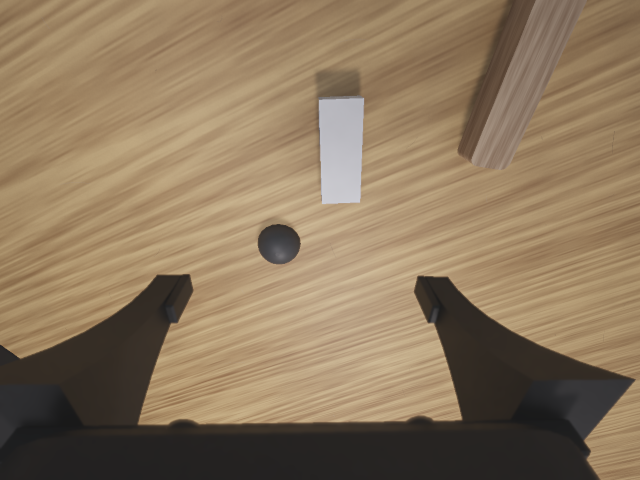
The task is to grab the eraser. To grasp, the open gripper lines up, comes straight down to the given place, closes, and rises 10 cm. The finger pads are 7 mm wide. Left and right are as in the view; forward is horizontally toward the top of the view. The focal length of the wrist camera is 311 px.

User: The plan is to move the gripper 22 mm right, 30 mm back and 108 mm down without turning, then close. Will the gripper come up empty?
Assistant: Yes

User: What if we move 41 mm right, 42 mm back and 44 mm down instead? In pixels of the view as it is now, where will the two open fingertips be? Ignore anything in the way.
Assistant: (323, 292) and (457, 293)

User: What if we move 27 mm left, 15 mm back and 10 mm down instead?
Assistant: (133, 299) and (326, 300)
